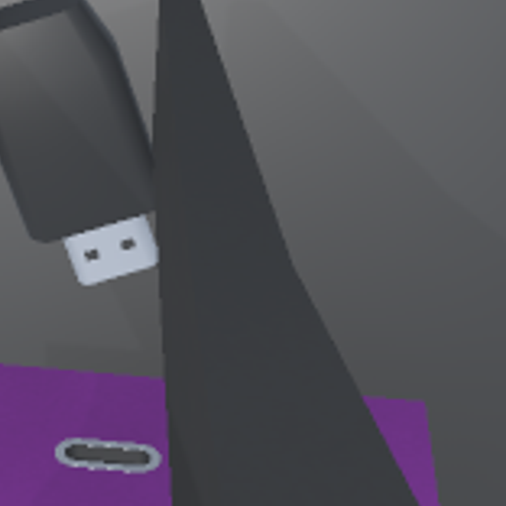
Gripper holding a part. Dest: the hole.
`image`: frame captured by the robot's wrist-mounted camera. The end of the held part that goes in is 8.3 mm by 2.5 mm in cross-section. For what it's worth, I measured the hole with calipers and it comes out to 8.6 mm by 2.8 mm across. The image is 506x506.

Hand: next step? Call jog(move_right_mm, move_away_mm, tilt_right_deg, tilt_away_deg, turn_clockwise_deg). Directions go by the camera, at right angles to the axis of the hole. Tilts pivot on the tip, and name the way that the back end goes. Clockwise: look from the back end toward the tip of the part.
jog(-0.3, -3.7, 20, 8, 6)
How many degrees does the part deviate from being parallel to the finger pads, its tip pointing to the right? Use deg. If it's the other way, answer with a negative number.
19.9
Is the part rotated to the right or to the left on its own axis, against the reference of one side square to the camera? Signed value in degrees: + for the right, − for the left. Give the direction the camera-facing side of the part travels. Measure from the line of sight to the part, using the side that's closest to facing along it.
-10.1
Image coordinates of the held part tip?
(119,269)
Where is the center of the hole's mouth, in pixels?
(107,455)
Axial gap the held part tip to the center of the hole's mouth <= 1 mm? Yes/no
No
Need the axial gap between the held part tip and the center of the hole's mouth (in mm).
17.7
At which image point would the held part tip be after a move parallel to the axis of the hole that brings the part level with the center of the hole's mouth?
(111,433)
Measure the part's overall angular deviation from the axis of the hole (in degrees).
21.5
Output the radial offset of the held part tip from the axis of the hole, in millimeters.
3.7
